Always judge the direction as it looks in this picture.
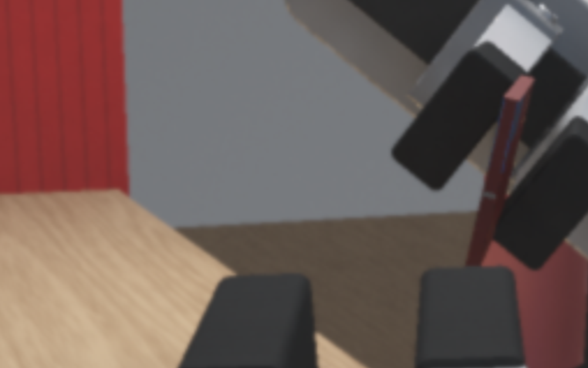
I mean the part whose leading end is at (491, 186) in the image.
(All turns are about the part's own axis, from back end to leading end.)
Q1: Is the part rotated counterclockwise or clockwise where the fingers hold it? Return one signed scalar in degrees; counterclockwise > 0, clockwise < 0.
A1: 25.6
